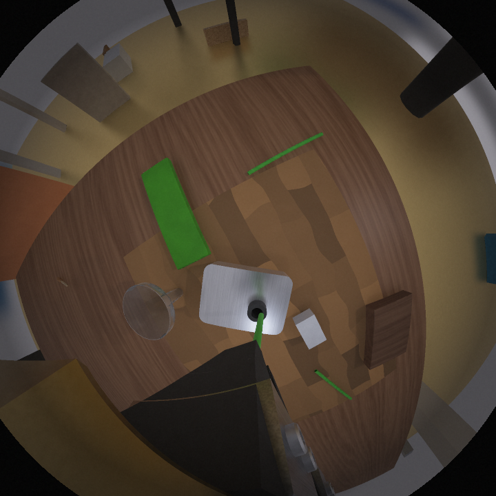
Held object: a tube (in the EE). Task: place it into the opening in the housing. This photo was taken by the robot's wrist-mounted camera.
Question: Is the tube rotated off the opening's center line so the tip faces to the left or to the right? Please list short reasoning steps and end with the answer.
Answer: Tip at (261, 315)
50 mm back along its center line: (258, 332)
If it were straight, that would be at (262, 343)
The difference has a component of 3.7 px to the left
At about 1.55 px/mm, that's 3.7 / 1.55 = 2.4 mm
Its back end leans asin(2.4 / 50) = 3° that way, so its tip points to the right
Answer: Right
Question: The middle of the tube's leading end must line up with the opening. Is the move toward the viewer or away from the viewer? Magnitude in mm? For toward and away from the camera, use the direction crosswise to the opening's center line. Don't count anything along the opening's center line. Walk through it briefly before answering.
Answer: Tip at (261, 315), opening at (257, 313)
Gap along the axis ≈ 7.1 mm
Pushed straight in, it lands at (261, 312)
Its miss has a component of 0.9 px toward the viewer
Scale that way ≈ 0.97 px/mm
Offset = 0.9 / 0.97 = 0.9 mm
Answer: 0.9 mm away
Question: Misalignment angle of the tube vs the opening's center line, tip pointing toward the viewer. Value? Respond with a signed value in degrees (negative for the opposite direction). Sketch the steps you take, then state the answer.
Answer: If it were straight, the tube would be seen about 22° from end-on
It's seen about 13° from end-on
Its back end leans 22 - 13 = 9° toward the viewer, so its tip points away from the viewer
Answer: -9
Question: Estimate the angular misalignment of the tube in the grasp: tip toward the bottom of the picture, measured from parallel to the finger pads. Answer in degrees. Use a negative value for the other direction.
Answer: 10
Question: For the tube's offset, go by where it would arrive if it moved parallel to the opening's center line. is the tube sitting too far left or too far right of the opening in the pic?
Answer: too far right
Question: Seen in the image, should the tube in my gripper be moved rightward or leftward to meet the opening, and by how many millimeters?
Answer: Leftward, 3.9 mm
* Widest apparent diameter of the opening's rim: 12 px
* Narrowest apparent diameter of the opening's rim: 11 px
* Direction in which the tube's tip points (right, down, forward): [0.13, 0.13, 0.98]
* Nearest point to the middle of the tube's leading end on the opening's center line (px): (256, 316)
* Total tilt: 9°
